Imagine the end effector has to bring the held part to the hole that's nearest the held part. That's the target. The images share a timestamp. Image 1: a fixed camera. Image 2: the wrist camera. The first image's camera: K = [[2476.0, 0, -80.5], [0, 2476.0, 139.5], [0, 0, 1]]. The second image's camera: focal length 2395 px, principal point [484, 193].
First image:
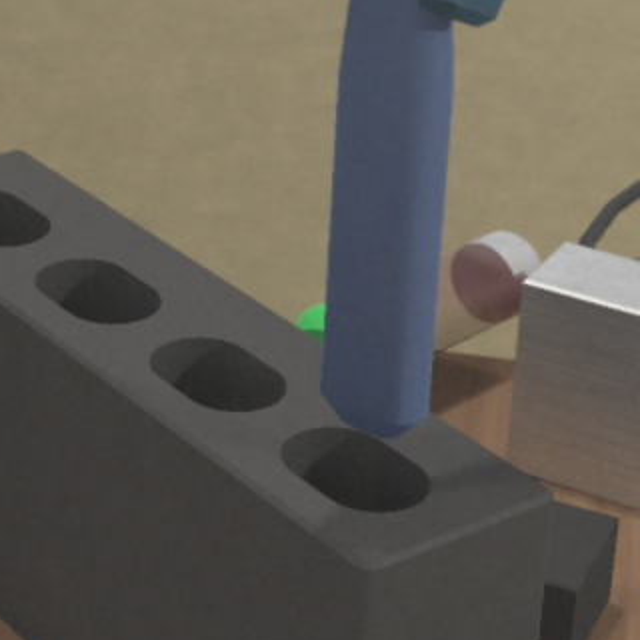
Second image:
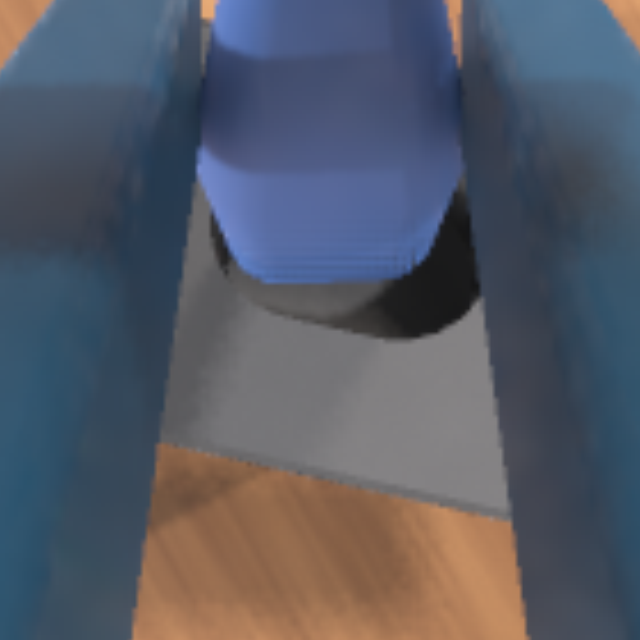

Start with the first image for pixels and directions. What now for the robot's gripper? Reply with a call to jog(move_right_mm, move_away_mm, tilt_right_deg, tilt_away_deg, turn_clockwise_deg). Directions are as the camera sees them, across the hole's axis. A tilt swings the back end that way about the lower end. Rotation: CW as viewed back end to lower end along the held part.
jog(-2.1, 0.4, 0, 0, 16)
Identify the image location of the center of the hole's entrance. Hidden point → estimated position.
[354, 468]
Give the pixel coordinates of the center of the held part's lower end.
[372, 423]
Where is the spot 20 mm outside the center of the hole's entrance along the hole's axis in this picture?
[362, 349]
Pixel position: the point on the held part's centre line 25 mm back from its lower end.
[382, 271]
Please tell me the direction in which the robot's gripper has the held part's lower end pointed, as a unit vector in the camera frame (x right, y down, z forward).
[0.02, 0.91, 0.42]
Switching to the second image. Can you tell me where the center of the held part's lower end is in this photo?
[331, 233]
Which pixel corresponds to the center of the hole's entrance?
[353, 232]
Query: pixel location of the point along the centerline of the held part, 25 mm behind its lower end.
[331, 196]
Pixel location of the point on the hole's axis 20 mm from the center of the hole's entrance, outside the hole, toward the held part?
[356, 205]
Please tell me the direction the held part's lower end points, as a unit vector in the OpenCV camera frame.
[-0.06, 0.12, 0.99]
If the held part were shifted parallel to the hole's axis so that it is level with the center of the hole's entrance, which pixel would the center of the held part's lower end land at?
[331, 242]
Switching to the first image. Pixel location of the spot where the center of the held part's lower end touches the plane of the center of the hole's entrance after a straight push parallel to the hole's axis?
[368, 471]
